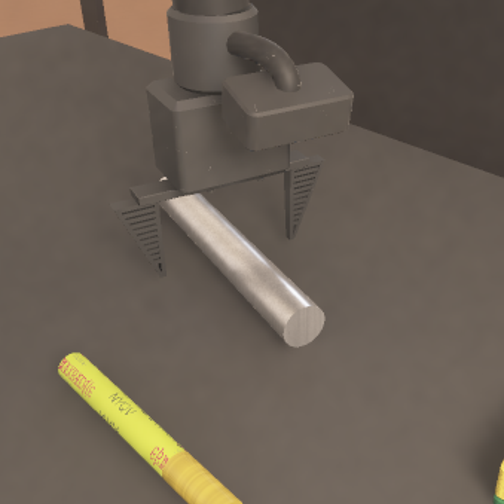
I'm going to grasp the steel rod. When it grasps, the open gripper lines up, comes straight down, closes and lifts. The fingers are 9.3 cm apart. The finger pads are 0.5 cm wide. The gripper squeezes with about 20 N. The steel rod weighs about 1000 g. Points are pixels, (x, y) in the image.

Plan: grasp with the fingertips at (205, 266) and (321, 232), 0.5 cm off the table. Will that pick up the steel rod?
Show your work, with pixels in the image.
Way in: clear.
The fingers overlap it by 2.4 cm from their tips.
Width at the pads: 2.8 cm
Once gripped, the pads press on it head-on.
Weight: about 1000 g
Center of mass: (228, 249), 0.2 cm horizontally from the middle of where it's gripped
The pads can hold that.
Answer: Yes.
